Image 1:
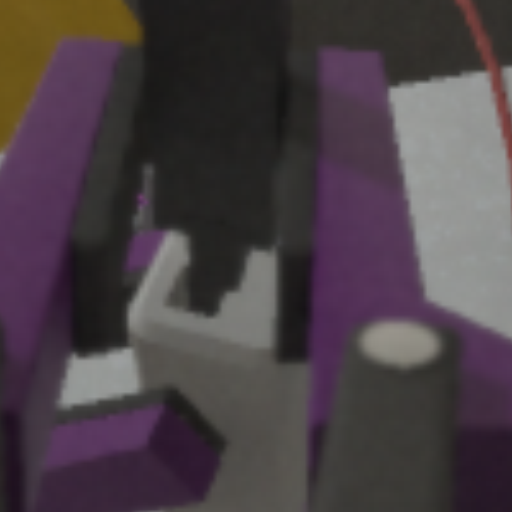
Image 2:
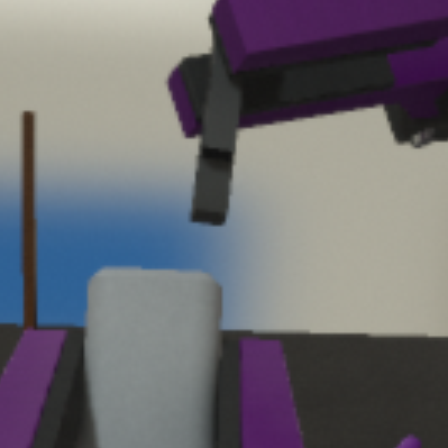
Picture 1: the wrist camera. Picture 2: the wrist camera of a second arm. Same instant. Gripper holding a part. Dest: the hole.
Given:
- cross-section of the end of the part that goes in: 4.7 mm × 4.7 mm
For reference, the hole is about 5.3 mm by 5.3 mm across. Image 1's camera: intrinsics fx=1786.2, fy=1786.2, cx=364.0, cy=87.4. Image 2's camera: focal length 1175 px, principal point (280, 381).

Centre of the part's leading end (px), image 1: (220, 268)
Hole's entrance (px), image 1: (199, 290)
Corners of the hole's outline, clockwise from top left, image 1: (184, 264), (234, 276), (215, 317), (165, 304)
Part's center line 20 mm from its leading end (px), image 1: (218, 136)
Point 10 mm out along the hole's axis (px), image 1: (192, 225)
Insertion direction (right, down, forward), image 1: [0.01, 0.70, 0.71]
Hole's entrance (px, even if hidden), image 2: (173, 280)
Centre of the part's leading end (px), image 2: (208, 218)
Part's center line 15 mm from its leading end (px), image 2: (220, 117)
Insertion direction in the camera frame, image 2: [-0.03, 0.98, -0.18]
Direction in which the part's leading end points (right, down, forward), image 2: [-0.09, 0.96, -0.26]
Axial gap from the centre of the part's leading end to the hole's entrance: 10 mm
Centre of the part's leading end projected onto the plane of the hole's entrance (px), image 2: (205, 290)
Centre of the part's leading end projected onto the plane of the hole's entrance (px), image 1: (227, 333)
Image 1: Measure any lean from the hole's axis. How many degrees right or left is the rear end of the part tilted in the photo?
3° right.
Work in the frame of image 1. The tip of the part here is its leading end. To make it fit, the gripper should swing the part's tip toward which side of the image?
Right
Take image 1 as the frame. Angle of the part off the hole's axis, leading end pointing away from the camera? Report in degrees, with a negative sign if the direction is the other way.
6
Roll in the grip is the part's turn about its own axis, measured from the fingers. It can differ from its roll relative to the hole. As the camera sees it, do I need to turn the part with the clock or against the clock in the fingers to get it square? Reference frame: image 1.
against
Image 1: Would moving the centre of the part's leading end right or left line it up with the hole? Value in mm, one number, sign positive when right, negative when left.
-2
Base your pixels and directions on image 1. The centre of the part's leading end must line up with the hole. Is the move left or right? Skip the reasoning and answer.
Left
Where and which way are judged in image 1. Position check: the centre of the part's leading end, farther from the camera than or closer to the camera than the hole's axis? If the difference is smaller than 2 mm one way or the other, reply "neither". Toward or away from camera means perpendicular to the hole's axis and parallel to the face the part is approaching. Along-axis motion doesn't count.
Closer
